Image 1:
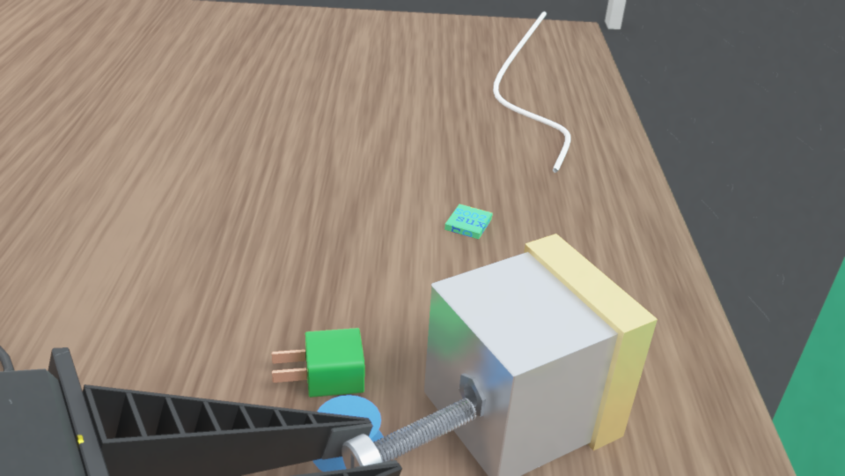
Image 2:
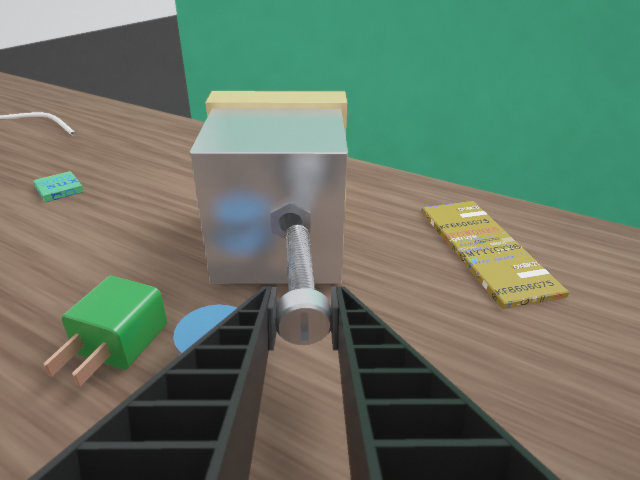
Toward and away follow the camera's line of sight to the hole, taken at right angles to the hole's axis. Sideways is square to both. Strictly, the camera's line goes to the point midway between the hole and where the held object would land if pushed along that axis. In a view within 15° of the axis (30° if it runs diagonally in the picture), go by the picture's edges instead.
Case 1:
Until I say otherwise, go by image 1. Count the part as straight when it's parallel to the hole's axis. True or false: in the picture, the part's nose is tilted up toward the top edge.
True

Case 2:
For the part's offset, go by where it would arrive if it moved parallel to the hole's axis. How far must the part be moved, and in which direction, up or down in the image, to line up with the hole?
4.9 mm up

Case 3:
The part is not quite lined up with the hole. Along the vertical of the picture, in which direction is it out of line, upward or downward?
Downward

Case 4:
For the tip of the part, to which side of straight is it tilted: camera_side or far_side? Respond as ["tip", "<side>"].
["tip", "far_side"]
